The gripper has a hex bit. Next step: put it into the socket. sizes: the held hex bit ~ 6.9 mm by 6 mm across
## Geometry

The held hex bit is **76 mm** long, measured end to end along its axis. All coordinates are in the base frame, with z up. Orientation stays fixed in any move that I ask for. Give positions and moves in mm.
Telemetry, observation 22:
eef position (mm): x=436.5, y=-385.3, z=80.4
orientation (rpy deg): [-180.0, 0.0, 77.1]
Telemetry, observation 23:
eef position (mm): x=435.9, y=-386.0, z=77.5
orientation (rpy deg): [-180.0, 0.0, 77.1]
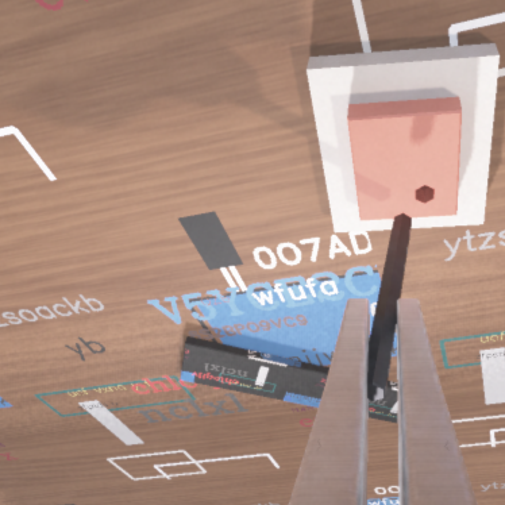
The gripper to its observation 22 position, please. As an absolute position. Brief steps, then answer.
Now at x=435.9, y=-386.0, z=77.5
Move by x=0.6, y=0.7, z=2.9
x: 435.9 + 0.6 = 436.5
y: -386.0 + 0.7 = -385.3
z: 77.5 + 2.9 = 80.4
Answer: x=436.5, y=-385.3, z=80.4
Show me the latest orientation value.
[-180.0, 0.0, 77.1]
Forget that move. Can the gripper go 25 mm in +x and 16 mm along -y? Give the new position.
x=460.9, y=-402.0, z=77.5
